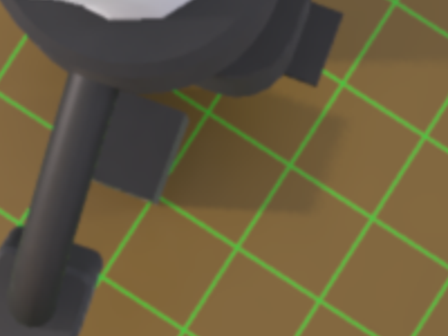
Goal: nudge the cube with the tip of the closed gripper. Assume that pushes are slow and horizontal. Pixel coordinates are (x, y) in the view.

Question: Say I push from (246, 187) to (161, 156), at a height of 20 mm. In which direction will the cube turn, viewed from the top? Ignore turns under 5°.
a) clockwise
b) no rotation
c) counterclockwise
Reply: b
